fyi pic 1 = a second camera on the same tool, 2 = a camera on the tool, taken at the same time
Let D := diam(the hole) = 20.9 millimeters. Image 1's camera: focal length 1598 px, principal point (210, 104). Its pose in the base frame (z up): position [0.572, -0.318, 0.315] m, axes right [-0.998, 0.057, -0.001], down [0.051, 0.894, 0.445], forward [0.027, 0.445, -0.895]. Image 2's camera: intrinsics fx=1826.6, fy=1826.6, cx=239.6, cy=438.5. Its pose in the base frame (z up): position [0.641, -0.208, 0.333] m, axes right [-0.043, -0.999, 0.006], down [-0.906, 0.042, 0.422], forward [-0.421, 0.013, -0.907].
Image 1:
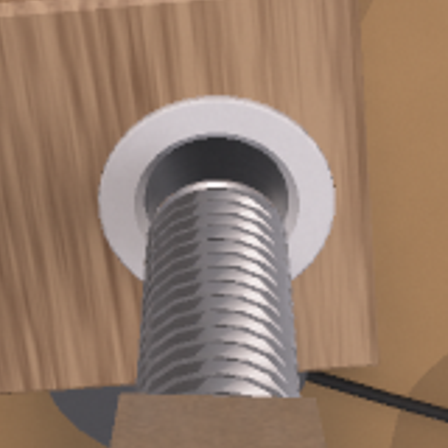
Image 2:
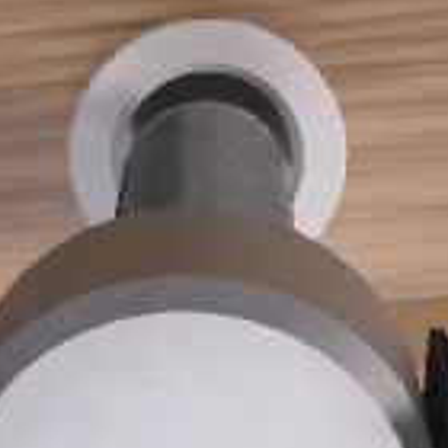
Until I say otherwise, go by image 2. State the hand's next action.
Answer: It's lined up and straight, so slide it straight in.
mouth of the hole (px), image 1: (216, 206)
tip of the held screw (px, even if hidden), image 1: (216, 238)
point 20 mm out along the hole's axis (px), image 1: (217, 282)
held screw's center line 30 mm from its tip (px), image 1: (217, 367)
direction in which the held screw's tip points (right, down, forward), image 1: [0.00, -0.45, 0.89]
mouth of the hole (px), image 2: (207, 159)
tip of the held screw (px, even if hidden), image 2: (206, 180)
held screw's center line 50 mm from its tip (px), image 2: (197, 337)
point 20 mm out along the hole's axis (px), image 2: (205, 209)
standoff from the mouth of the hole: 8.9 mm
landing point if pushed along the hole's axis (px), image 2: (207, 159)
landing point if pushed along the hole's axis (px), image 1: (216, 206)
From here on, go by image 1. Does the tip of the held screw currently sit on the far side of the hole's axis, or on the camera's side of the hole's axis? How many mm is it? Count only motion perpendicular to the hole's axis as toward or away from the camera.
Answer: 0.0 mm
